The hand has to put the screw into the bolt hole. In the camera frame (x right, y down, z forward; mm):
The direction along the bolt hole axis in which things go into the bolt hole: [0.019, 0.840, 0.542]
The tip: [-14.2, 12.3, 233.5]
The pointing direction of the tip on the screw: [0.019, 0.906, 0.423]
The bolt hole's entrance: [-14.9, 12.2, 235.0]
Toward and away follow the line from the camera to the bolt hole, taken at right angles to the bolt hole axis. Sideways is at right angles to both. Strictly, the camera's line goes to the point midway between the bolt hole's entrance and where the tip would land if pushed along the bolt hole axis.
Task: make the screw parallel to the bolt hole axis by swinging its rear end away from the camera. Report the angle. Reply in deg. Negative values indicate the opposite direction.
-8

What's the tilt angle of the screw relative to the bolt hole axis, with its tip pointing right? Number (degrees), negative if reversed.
-1

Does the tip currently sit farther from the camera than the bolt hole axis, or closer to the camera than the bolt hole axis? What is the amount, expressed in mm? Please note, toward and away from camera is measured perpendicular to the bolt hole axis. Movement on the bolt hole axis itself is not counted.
closer, 1.3 mm

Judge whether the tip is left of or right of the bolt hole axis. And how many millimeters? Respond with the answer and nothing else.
right, 0.6 mm
